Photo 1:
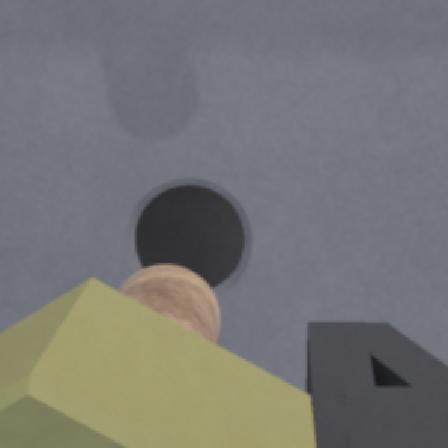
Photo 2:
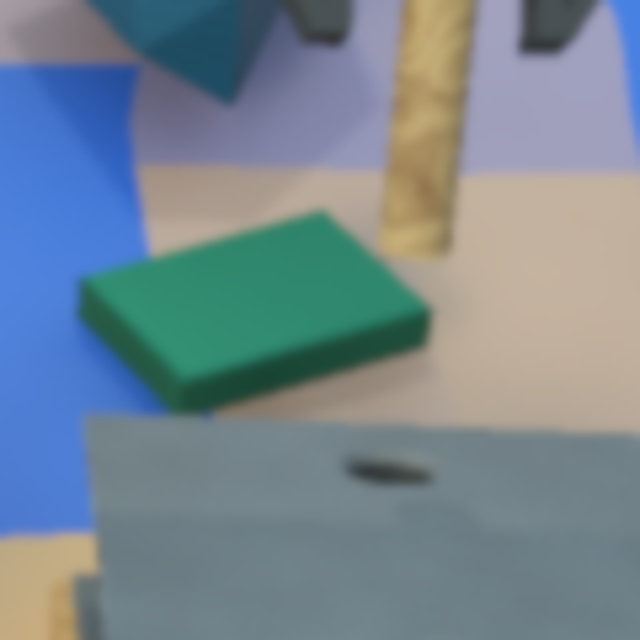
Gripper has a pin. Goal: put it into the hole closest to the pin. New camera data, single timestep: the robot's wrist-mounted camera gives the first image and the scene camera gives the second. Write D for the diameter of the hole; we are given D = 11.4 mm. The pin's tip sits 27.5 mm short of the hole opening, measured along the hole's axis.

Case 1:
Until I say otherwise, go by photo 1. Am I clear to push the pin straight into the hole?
Yes. It's lined up and straight, so push it straight in.
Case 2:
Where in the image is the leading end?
(165, 319)
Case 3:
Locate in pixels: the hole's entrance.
(188, 241)
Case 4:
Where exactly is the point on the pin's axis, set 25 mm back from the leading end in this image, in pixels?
(129, 428)
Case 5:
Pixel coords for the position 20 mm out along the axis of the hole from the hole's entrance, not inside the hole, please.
(173, 286)
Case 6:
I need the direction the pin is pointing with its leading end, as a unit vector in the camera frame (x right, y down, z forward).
[-0.03, 0.00, 1.00]
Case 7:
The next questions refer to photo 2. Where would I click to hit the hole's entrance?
(391, 467)
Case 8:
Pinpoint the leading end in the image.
(414, 249)
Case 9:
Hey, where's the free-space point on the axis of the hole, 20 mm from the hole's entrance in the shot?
(408, 311)
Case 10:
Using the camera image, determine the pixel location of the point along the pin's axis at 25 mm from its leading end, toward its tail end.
(435, 43)
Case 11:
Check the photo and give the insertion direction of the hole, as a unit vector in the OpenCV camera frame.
[-0.03, 0.89, 0.45]
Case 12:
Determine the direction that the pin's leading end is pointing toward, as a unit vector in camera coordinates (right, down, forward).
[-0.03, 0.89, 0.45]
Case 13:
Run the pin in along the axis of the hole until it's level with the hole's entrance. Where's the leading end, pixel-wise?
(391, 465)
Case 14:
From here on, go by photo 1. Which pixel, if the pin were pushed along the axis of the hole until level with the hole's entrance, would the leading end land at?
(188, 250)
